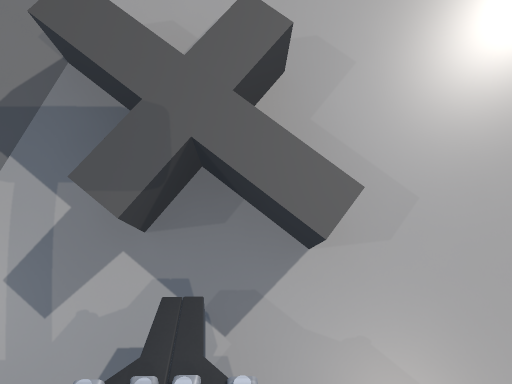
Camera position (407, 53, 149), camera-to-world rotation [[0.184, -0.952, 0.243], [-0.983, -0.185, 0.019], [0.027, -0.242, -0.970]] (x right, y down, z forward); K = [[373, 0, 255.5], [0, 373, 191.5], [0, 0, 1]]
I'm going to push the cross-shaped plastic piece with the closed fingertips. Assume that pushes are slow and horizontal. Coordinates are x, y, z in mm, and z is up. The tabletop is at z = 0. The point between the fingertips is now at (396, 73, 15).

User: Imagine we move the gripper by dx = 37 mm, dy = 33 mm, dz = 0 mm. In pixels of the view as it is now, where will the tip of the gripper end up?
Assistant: (120, 186)

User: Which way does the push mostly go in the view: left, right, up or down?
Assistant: up

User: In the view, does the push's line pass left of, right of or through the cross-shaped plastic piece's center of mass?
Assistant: Left of it

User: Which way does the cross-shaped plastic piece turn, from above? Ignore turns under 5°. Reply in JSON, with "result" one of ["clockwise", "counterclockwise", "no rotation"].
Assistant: {"result": "clockwise"}
